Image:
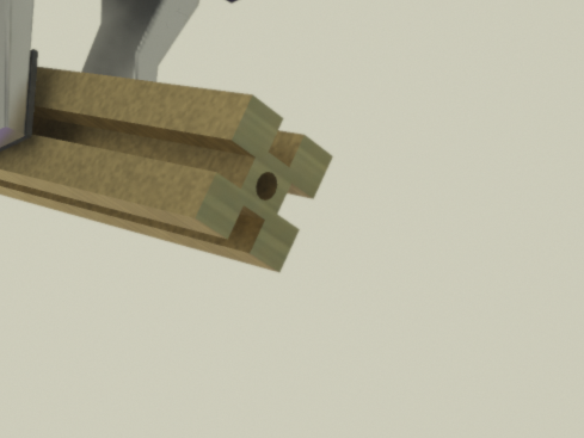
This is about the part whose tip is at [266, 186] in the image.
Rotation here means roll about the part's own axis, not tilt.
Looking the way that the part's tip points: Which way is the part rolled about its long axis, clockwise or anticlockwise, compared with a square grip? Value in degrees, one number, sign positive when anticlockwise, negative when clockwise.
7
